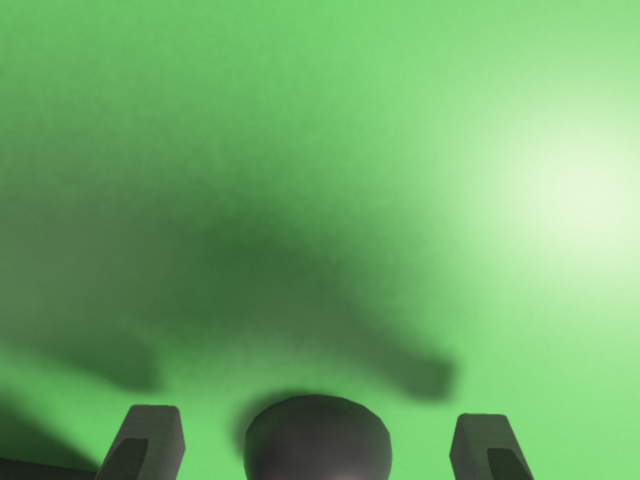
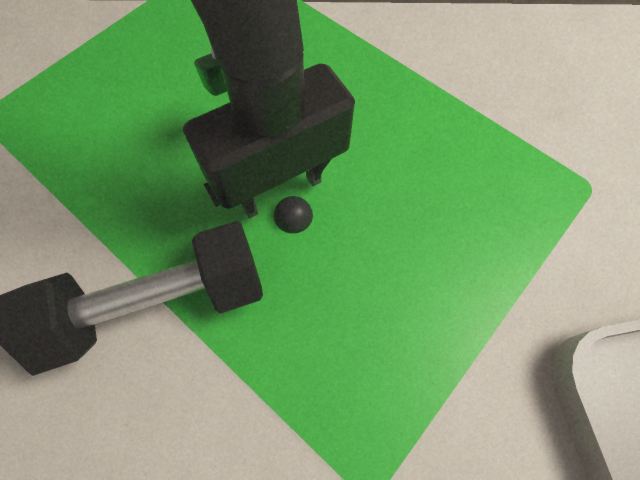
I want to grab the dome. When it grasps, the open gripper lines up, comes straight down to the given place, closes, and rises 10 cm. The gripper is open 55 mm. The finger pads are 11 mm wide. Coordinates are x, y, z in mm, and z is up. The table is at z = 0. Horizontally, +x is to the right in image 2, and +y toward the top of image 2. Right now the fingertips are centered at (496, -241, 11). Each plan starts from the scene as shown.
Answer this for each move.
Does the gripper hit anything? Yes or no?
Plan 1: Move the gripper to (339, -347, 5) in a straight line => Yes
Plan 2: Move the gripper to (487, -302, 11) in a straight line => Yes
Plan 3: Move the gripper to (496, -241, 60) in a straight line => No
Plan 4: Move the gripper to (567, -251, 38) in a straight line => No
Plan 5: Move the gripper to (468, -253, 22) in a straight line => No
